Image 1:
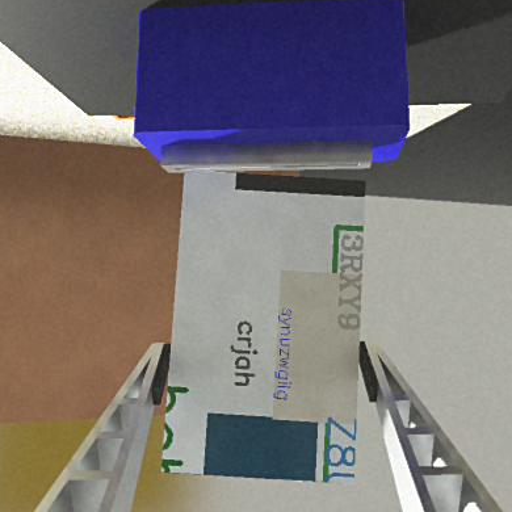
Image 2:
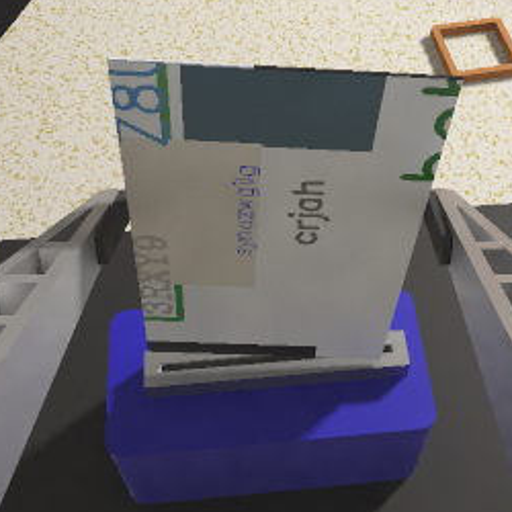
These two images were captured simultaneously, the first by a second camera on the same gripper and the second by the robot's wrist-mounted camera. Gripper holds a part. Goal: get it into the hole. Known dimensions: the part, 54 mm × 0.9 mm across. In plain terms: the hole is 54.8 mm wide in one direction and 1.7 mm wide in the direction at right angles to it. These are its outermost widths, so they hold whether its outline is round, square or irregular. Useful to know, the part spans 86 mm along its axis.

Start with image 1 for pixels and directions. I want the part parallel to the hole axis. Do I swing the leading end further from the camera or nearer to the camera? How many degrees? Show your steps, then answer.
If it were straight, the part would be seen about 76° from end-on
It's seen about 81° from end-on
Its tail end leans 81 - 76 = 5° further from the camera, so its leading end points nearer to the camera
Answer: further, 5°
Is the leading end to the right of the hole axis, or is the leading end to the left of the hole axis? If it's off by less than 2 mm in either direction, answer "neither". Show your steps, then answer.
Leading end at (274, 175), hole at (265, 166)
Gap along the axis ≈ 2.7 mm
Pushed straight in, it lands at (274, 166)
Its miss has a component of 9.1 px to the right
Scale that way ≈ 3.34 px/mm
Offset = 9.1 / 3.34 = 2.7 mm
Answer: right
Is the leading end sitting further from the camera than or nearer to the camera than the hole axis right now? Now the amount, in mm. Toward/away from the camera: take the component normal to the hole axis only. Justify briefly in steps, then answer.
Image 1: leading end at (274, 175), hole at (265, 166)
Image 2: leading end at (265, 354), hole at (277, 358)
Let g be the gap along the axis, d the offset away from image 1's camera, and s the offset to the right in image 1
s ≈ 2.7 mm
In image 1 it looks 2.5 mm out along the axis: 0.97 g + 0.25 d = 2.5
In image 2 it looks 0.9 mm out along the axis: 0.43 g + 0.9 d + 0.02 s = 0.9
Solving: g = 2.7 mm, d = -0.3 mm
Answer: nearer, 0.3 mm
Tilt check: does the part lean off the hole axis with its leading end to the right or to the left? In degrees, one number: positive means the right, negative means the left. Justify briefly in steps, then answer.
Leading end at (274, 175)
50 mm back along its center line: (265, 346)
If it were straight, that would be at (275, 348)
The difference has a component of 10.1 px to the left
At about 3.51 px/mm, that's 10.1 / 3.51 = 2.9 mm
Its tail end leans asin(2.9 / 50) = 3° that way, so its leading end points to the right
Answer: +3
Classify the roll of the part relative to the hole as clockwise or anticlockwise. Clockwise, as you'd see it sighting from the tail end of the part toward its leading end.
clockwise
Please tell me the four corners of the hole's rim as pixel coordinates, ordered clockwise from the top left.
(177, 168), (356, 164), (355, 165), (179, 169)
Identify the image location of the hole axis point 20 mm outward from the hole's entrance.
(265, 232)
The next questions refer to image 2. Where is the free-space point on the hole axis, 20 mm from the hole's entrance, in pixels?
(276, 317)
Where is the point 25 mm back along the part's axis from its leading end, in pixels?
(270, 294)
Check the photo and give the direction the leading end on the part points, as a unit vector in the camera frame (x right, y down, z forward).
[-0.07, 0.64, 0.76]
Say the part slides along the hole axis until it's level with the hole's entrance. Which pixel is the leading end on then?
(265, 359)
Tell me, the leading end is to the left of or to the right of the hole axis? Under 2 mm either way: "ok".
left
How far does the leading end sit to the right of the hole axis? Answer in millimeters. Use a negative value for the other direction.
-2.7
